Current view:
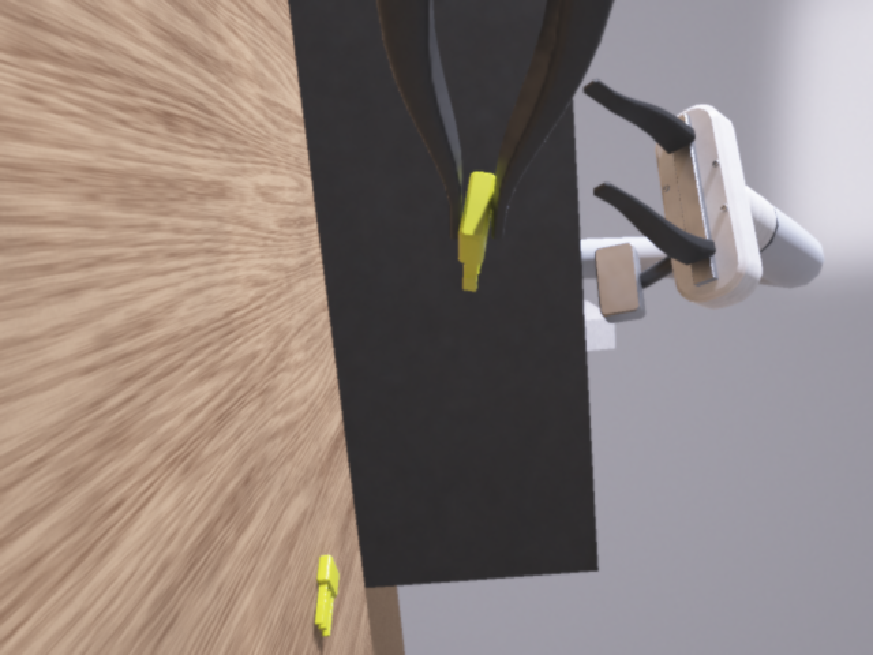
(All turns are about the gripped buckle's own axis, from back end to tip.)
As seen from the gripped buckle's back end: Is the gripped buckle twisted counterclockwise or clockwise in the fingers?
Clockwise
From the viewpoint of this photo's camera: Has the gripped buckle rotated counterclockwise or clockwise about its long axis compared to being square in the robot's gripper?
Clockwise
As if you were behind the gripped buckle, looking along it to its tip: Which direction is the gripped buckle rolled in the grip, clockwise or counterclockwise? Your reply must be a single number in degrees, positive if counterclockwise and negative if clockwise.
-9
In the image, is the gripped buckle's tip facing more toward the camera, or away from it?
Away
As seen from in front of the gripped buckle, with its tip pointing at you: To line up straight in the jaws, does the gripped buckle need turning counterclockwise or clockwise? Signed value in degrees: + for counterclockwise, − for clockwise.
-9
